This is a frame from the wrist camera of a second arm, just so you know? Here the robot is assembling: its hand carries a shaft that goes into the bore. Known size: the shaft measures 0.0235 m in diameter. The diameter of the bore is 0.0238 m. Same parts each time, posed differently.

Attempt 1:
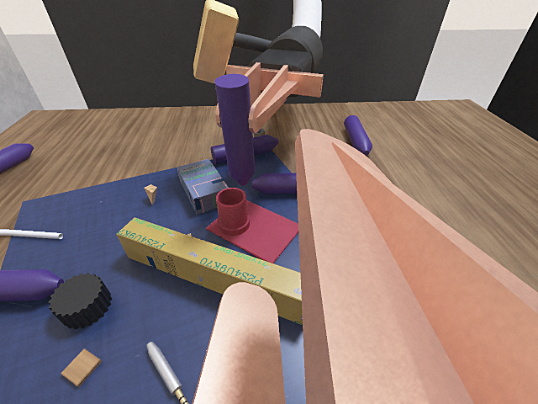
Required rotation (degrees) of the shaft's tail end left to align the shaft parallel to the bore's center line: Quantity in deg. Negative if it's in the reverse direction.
-1.9

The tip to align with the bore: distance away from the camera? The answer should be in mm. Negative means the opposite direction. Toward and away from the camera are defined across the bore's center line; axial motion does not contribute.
-4

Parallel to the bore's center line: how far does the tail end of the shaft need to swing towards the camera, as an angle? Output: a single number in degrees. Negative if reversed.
-4.2
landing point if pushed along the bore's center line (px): (243, 192)

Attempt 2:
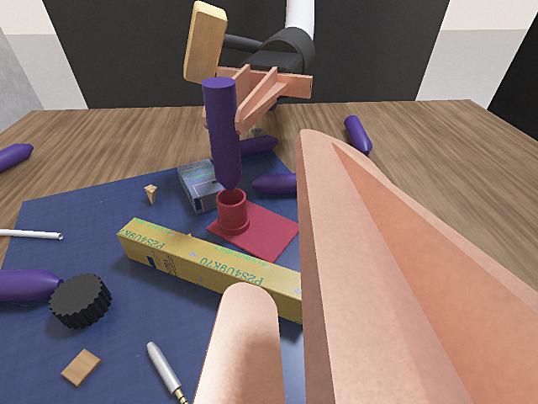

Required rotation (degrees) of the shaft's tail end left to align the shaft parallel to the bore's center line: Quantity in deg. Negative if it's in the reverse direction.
0.0

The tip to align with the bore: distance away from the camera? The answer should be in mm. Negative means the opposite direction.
0

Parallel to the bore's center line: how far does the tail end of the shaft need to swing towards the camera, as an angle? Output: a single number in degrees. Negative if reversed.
0.0
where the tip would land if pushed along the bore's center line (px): (231, 196)

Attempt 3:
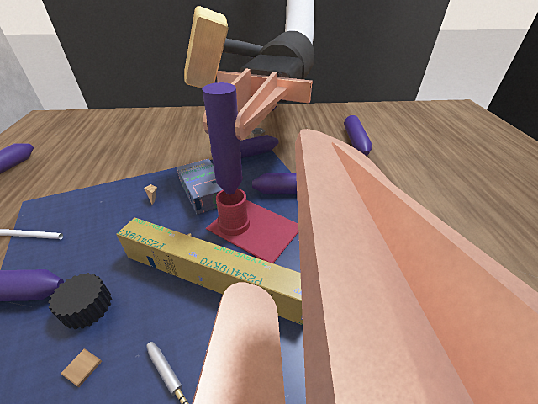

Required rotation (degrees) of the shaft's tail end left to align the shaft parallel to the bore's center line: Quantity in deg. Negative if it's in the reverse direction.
0.0

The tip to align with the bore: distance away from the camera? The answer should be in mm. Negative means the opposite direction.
0

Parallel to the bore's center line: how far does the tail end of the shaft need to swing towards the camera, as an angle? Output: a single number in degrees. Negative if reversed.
0.0
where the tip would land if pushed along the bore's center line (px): (231, 196)

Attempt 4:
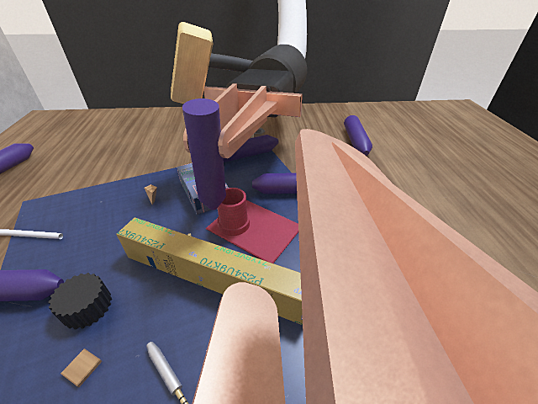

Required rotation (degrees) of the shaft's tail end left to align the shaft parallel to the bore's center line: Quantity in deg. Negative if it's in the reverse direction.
+1.7

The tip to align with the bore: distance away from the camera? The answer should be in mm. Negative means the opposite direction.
+13

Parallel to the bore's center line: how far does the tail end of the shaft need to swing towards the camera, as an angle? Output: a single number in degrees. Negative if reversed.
-4.2
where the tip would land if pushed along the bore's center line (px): (213, 208)

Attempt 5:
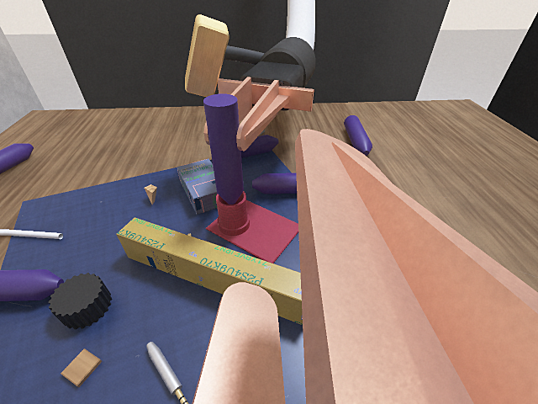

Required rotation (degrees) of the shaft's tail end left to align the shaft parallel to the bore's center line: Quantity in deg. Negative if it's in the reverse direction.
0.0

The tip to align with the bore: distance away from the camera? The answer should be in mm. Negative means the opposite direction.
+8

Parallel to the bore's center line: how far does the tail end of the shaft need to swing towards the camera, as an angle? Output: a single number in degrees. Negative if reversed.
0.0
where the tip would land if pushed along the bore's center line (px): (231, 201)

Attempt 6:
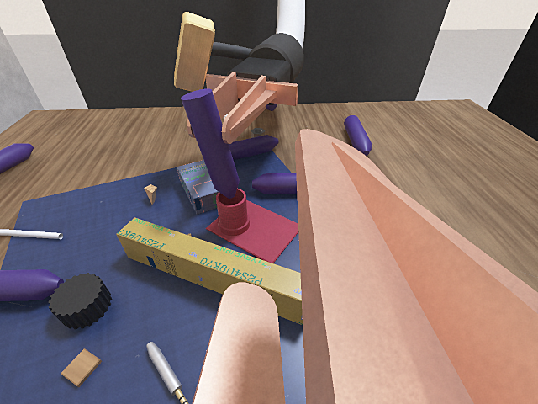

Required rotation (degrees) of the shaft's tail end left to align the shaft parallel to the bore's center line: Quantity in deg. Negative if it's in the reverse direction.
-10.5

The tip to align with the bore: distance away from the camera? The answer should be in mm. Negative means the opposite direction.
0

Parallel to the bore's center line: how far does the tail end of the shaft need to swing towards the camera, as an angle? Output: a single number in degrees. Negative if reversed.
+6.0
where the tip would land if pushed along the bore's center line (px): (231, 196)

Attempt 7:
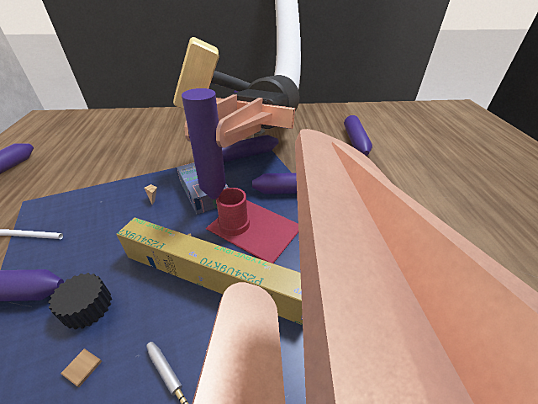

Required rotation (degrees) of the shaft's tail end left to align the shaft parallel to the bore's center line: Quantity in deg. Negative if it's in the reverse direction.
+0.2

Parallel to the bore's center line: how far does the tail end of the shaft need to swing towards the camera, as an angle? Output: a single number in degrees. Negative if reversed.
+0.3
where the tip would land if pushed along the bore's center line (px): (214, 198)

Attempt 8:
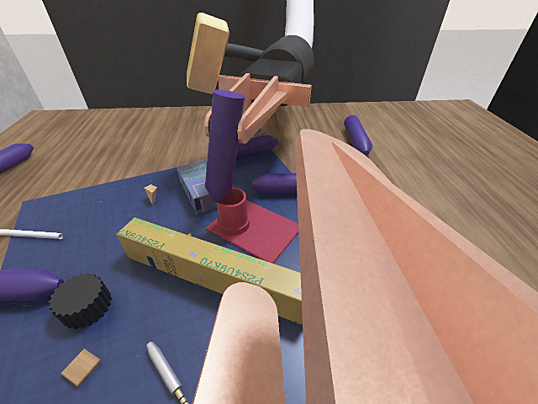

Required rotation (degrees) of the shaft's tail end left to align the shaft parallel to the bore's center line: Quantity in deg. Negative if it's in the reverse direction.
+12.5

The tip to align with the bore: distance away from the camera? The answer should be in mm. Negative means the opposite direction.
+5

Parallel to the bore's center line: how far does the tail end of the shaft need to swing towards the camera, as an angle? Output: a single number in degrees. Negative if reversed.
+7.5
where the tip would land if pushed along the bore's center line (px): (217, 201)
